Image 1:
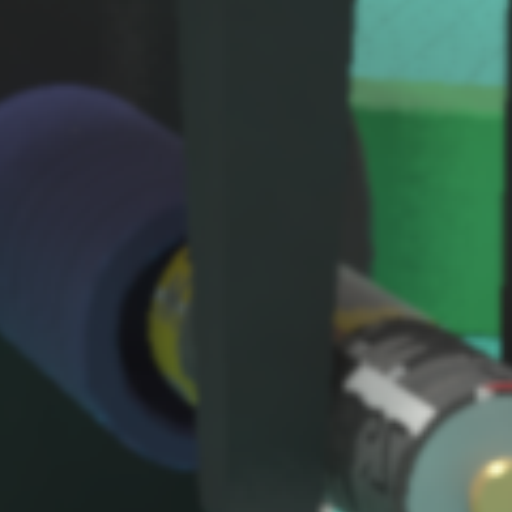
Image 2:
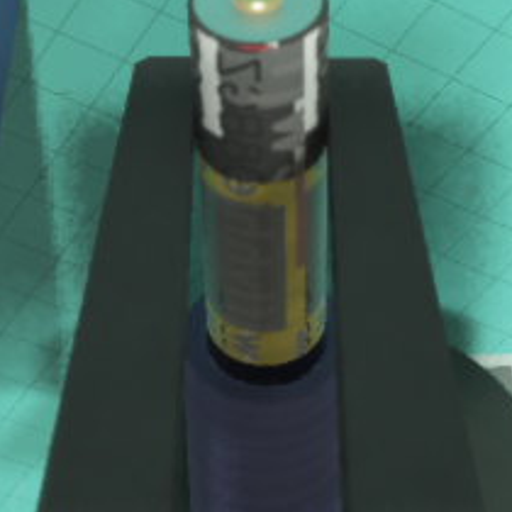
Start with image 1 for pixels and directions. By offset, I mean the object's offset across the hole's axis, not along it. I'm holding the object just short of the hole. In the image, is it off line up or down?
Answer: up
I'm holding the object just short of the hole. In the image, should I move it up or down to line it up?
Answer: down
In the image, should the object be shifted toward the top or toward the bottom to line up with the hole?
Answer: Toward the bottom
